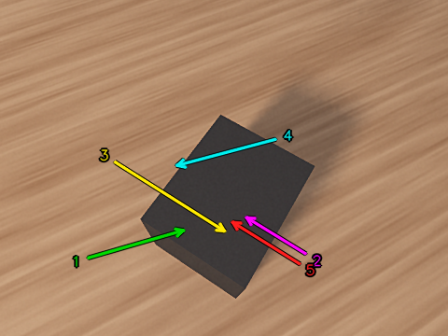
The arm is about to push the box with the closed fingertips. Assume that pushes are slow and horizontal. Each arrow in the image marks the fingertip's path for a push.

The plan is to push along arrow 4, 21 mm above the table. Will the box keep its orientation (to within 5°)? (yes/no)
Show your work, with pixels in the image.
The push goes from [275, 139] to [177, 165].
In the image, it goes mostly left.
The center of mass is at [228, 208].
The push's line passes above the center of mass.
Pushing left, above the center of mass, turns it counterclockwise.
Answer: no
